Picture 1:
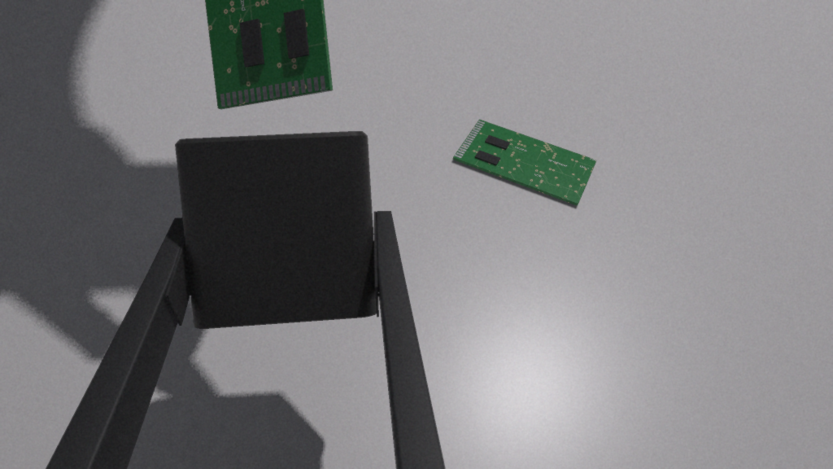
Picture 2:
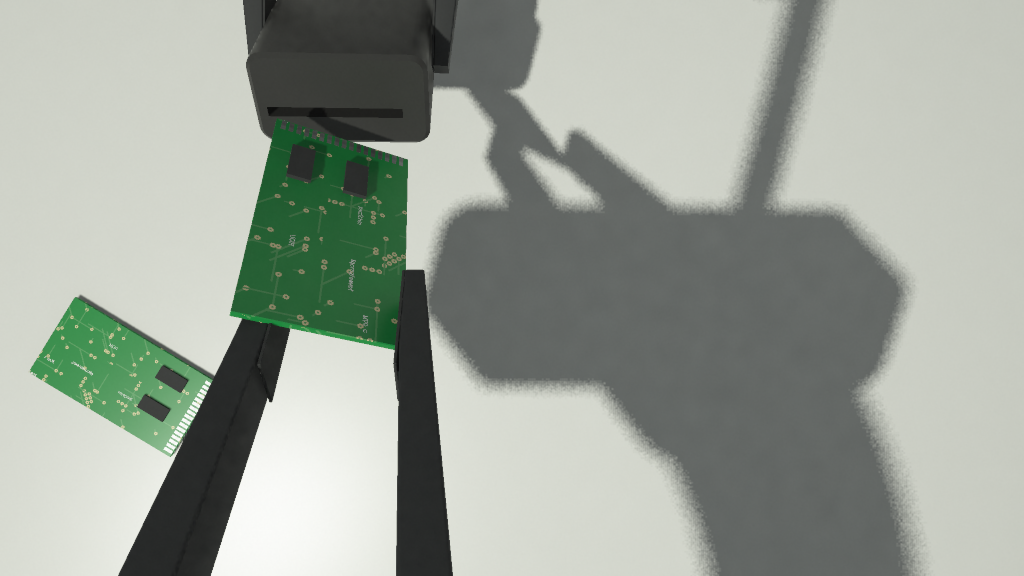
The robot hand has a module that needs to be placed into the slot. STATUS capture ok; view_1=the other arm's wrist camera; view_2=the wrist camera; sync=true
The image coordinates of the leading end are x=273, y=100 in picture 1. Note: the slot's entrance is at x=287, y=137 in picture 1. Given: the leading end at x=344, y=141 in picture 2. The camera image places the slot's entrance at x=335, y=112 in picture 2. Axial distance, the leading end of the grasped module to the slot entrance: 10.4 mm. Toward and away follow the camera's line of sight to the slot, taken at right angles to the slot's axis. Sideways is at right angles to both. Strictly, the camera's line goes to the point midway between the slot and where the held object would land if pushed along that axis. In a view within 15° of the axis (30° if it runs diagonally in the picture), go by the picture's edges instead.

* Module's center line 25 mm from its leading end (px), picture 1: x=263, y=8
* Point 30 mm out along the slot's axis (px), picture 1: x=278, y=24
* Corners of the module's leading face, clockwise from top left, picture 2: x=277, y=117, x=408, y=159, x=406, y=163, x=275, y=122
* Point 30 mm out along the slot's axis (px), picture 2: x=319, y=173
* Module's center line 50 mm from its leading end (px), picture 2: x=327, y=274
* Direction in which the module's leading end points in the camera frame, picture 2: [-0.09, -0.74, 0.67]
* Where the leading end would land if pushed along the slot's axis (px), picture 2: x=348, y=121
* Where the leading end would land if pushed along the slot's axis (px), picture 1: x=276, y=137
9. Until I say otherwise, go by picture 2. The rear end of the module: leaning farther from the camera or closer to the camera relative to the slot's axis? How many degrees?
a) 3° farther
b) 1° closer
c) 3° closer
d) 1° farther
a
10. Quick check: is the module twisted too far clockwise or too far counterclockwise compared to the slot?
clockwise
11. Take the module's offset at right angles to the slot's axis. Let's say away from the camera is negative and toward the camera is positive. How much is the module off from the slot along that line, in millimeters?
-1.6 mm
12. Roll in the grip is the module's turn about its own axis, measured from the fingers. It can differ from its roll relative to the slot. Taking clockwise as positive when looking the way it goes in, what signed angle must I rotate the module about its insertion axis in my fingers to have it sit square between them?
-23°
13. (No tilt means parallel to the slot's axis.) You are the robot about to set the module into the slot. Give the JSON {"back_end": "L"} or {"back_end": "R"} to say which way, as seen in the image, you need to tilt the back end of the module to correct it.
{"back_end": "L"}
